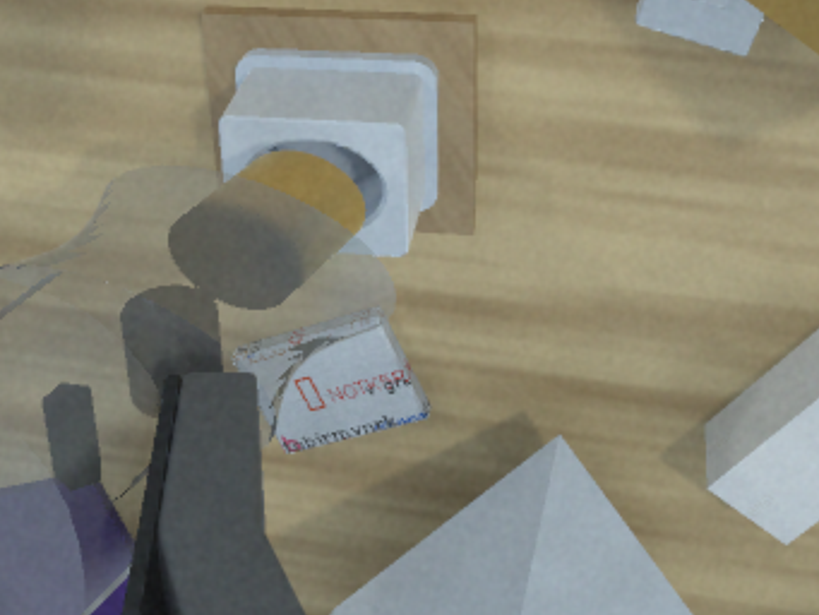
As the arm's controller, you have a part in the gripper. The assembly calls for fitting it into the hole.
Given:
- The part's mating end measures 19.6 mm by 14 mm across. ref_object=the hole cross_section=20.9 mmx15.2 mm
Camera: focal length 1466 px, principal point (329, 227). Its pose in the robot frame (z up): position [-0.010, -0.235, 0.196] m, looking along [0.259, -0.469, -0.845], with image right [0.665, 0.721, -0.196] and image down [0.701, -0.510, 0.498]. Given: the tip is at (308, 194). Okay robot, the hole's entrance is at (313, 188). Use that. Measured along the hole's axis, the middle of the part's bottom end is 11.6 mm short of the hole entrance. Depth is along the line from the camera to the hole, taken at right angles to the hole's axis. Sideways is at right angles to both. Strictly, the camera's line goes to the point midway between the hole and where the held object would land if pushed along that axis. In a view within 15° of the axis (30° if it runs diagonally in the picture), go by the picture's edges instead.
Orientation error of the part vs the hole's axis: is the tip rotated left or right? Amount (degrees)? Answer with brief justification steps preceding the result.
Tip at (308, 194)
50 mm back along its center line: (83, 384)
If it were straight, that would be at (215, 407)
The difference has a component of 133.3 px left
At about 8.76 px/mm, that's 133.3 / 8.76 = 15.2 mm
Its rear end leans asin(15.2 / 50) = 18° that way, so its tip points right
=> Right, 18°
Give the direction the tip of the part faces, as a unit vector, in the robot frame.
[0.21, 0.26, -0.94]
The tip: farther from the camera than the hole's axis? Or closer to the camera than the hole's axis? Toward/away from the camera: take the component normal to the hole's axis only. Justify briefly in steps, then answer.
Tip at (308, 194), hole at (313, 188)
Gap along the axis ≈ 11.6 mm
Pushed straight in, it lands at (324, 156)
Its miss has a component of 33.9 px closer to the camera
Scale that way ≈ 5.79 px/mm
Offset = 33.9 / 5.79 = 5.9 mm
=> Closer
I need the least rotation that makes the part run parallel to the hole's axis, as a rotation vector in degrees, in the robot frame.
[-15, 12, 0]
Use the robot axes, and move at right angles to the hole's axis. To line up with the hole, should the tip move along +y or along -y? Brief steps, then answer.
Move right ≈ 0.4 mm, along [0.89, 0.45, 0.00]
Move farther from the camera ≈ 5.8 mm, along [0.45, -0.89, 0.00]
y: 0.4 × 0.45 + 5.8 × -0.89 = -5.0 mm
=> -y
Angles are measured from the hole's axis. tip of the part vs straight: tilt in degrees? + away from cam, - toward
-9°
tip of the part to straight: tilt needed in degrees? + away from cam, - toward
+9°
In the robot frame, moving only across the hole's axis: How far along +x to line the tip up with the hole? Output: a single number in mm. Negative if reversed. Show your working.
Move right ≈ 0.4 mm, along [0.89, 0.45, 0.00]
Move farther from the camera ≈ 5.8 mm, along [0.45, -0.89, 0.00]
x: 0.4 × 0.89 + 5.8 × 0.45 = 3.0 mm
=> 3.0
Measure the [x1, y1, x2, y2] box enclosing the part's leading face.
[253, 150, 365, 237]
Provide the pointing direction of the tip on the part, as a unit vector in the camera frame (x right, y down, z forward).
[0.51, -0.46, 0.72]
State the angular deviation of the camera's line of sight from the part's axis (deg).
43°
